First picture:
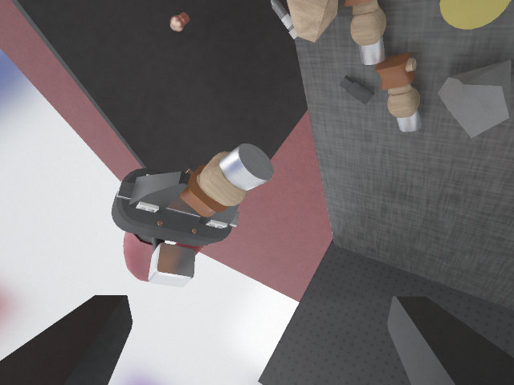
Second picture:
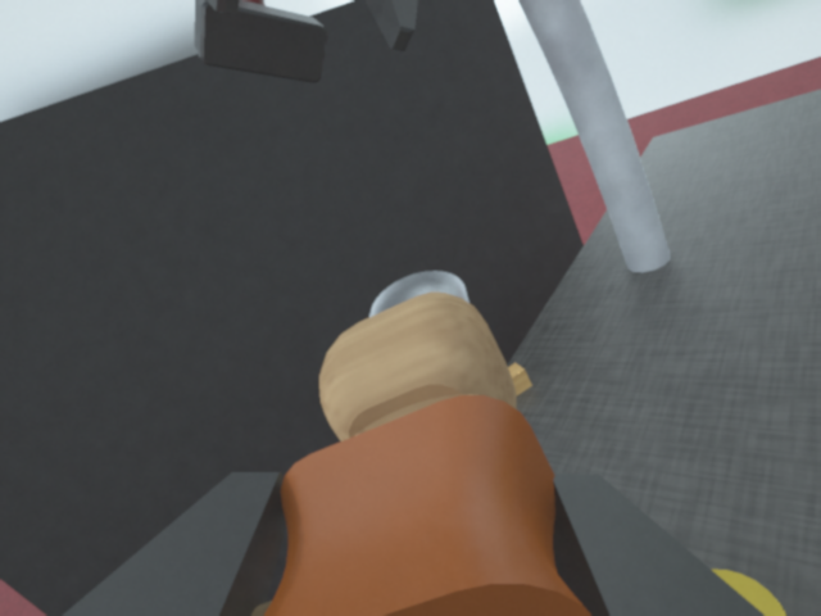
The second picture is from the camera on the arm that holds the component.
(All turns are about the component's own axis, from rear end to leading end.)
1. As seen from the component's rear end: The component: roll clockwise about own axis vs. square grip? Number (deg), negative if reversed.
-26
